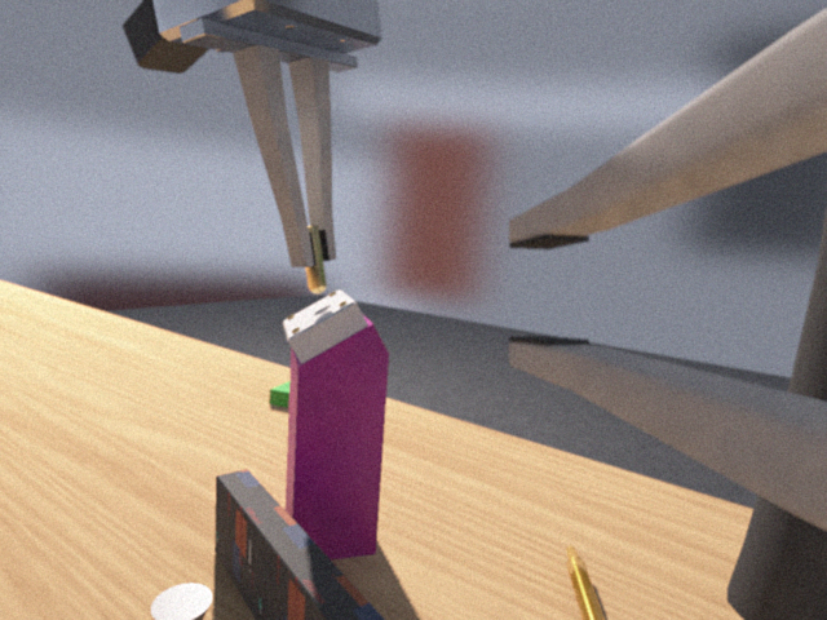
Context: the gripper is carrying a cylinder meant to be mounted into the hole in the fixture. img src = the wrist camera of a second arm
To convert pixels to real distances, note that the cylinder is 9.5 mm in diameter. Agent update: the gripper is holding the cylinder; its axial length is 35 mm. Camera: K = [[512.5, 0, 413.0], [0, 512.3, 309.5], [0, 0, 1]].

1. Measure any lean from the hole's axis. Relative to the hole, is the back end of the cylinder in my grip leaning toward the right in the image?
Yes
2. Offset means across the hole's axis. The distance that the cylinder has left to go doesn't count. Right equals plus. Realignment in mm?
-3.2 mm
